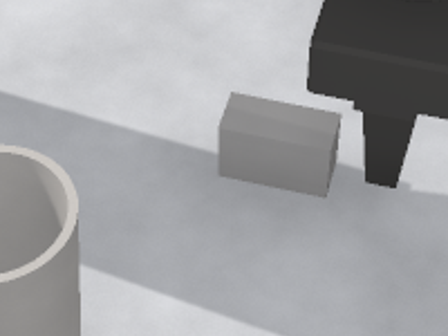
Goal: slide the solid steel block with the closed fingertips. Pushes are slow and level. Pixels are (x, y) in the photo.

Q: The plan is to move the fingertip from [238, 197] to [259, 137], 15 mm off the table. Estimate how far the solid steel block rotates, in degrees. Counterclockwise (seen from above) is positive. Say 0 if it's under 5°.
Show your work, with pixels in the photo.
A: In the photo, it goes mostly up.
The center of mass is at [278, 145].
The push's line passes left of the center of mass.
Pushing up, left of the center of mass, turns it clockwise.
Answer: -28
